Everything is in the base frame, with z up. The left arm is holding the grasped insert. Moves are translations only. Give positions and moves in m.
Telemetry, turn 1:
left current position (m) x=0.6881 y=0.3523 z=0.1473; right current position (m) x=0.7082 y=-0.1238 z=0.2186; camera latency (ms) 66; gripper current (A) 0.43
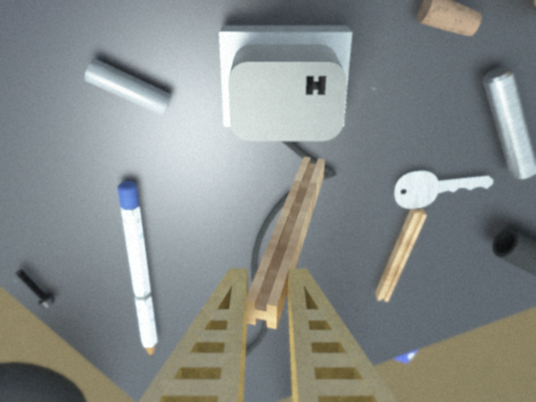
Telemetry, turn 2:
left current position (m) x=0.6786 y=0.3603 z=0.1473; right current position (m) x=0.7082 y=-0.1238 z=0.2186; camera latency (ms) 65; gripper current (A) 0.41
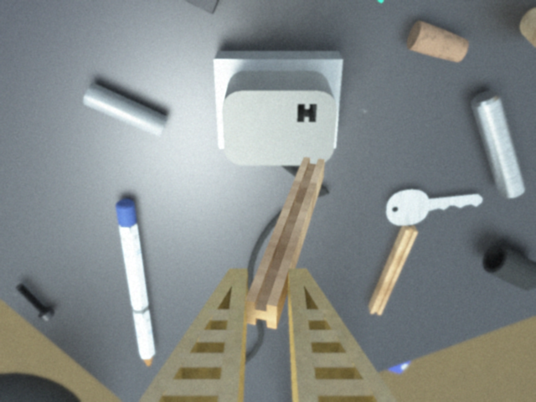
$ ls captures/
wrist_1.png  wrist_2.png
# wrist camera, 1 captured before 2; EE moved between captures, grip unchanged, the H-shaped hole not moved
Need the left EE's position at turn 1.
x=0.6881 y=0.3523 z=0.1473
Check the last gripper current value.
0.41 A
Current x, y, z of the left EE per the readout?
x=0.6786 y=0.3603 z=0.1473
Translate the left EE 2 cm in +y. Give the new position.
x=0.6786 y=0.3803 z=0.1473
